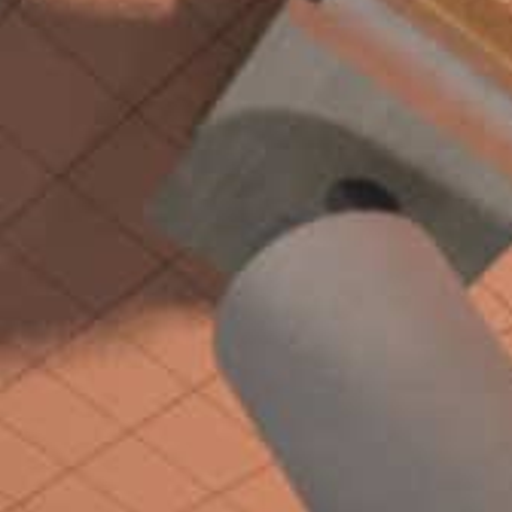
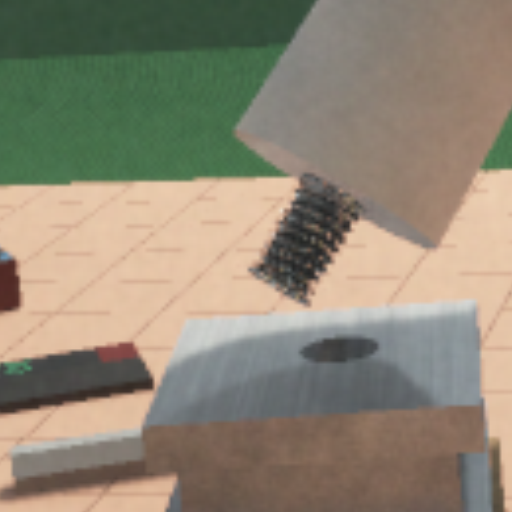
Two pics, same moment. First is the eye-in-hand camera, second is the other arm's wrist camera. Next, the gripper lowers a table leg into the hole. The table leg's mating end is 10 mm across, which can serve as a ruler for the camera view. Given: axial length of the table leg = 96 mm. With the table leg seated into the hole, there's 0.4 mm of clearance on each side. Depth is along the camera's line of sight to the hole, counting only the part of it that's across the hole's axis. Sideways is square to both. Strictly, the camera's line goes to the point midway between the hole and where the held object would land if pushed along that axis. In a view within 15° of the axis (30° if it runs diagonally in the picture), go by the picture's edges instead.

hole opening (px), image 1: (363, 209)
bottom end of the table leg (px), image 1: (284, 239)
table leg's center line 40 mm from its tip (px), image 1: (420, 449)
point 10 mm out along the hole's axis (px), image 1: (342, 256)
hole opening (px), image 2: (339, 349)
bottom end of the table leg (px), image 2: (277, 289)
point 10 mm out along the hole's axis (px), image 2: (332, 277)
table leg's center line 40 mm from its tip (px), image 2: (427, 31)
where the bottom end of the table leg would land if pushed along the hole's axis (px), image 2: (284, 361)
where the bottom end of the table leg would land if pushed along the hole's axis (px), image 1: (307, 194)

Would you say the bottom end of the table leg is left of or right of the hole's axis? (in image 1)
left

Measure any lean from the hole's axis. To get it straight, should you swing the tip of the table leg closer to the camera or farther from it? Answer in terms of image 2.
farther

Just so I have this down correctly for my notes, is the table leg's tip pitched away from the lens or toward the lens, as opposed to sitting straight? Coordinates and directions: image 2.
Toward
